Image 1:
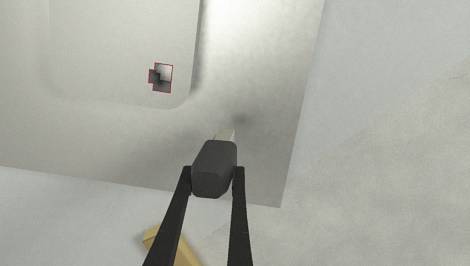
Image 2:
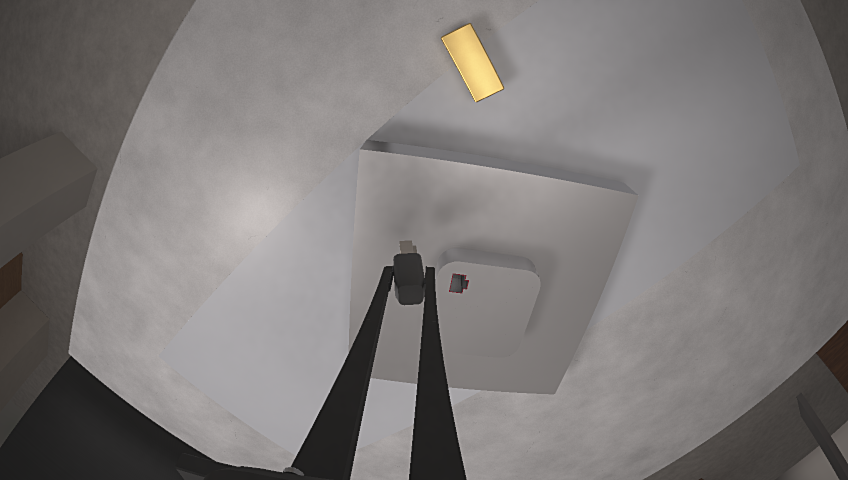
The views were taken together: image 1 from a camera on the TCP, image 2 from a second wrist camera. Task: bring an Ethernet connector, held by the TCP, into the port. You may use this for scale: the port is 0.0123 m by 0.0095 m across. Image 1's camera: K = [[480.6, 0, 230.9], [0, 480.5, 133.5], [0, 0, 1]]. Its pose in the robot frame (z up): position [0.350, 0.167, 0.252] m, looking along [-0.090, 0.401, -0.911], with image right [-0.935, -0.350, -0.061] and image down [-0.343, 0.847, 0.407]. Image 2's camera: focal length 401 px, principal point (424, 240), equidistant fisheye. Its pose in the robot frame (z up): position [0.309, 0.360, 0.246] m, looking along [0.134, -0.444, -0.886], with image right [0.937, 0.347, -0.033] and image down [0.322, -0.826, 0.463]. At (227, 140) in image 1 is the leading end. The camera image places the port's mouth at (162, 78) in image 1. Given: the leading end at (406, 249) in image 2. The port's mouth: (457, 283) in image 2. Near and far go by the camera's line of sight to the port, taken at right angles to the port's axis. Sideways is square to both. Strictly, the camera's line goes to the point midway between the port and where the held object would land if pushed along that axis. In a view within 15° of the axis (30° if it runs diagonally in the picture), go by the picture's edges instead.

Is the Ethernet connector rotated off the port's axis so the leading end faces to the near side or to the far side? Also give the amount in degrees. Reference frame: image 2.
1° to the near side
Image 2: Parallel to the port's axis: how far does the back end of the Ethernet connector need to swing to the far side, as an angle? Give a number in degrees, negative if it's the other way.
-1
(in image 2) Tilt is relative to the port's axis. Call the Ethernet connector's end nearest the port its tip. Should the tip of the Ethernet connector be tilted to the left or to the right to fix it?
The tip should be tilted to the right.
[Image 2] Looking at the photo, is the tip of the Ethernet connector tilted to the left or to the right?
To the left.
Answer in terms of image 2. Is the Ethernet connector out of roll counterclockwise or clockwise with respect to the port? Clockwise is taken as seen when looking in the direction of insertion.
counterclockwise
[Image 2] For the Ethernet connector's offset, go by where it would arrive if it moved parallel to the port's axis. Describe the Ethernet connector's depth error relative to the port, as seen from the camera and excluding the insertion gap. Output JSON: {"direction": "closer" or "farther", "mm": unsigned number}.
{"direction": "closer", "mm": 25.9}
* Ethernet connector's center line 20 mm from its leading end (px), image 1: (218, 160)
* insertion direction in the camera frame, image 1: [0.06, -0.41, 0.91]
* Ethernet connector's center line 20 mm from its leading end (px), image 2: (408, 269)
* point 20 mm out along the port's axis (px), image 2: (459, 303)
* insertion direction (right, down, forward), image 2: [0.03, -0.46, 0.89]
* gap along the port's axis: 0.0074 m
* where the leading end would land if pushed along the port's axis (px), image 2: (406, 243)
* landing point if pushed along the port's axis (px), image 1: (228, 133)
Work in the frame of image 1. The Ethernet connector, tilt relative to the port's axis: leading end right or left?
right
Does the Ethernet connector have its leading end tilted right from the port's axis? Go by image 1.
yes
